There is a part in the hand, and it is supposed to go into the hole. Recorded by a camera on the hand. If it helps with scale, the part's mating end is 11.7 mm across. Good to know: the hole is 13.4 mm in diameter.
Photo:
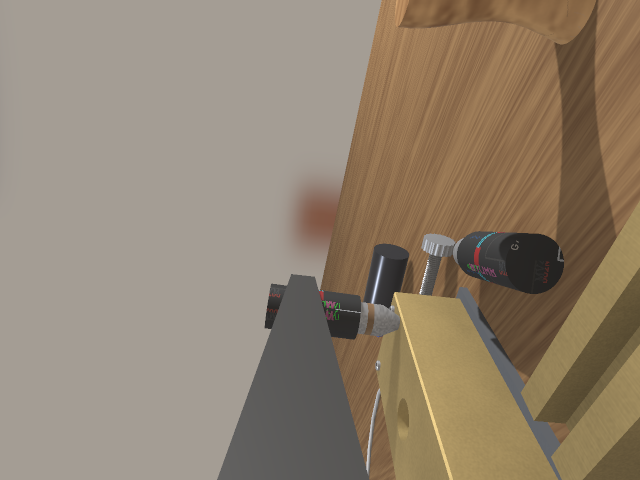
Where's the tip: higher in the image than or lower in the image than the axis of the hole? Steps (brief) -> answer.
Tip at [397, 322], hole at [402, 419]
Gap along the axis ≈ 0.2 mm
Pushed straight in, it lands at [398, 322]
Its miss has a component of 95.7 px up in the image
Scale that way ≈ 2.93 px/mm
Offset = 95.7 / 2.93 = 32.7 mm
Answer: higher
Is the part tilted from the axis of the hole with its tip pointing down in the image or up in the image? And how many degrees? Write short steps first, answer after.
Tip at [397, 322]
30 mm back along its center line: [319, 312]
If it were straight, that would be at [319, 314]
The difference has a component of 2.4 px up in the image
At about 2.71 px/mm, that's 2.4 / 2.71 = 0.9 mm
Its back end leans asin(0.9 / 30) = 2° that way, so its tip points down in the image
Answer: down, 2 deg
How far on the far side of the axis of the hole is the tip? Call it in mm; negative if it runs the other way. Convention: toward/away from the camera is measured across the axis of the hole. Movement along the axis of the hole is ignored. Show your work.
Tip at [397, 322], hole at [402, 419]
Gap along the axis ≈ 0.2 mm
Pushed straight in, it lands at [398, 322]
Its miss has a component of 7.5 px away from the camera
Scale that way ≈ 0.8 px/mm
Offset = 7.5 / 0.8 = 9.4 mm
Answer: 9.4
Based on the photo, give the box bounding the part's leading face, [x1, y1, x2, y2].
[395, 315, 399, 329]
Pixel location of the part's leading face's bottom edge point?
[397, 329]
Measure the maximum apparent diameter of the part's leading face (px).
14 px
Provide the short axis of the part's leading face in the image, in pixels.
4 px
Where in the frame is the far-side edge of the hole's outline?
[397, 416]
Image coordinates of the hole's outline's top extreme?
[403, 398]
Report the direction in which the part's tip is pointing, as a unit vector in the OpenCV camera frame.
[0.99, 0.14, 0.06]
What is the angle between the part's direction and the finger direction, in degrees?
90 deg
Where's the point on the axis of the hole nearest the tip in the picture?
[402, 419]
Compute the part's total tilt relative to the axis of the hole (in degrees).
2 deg
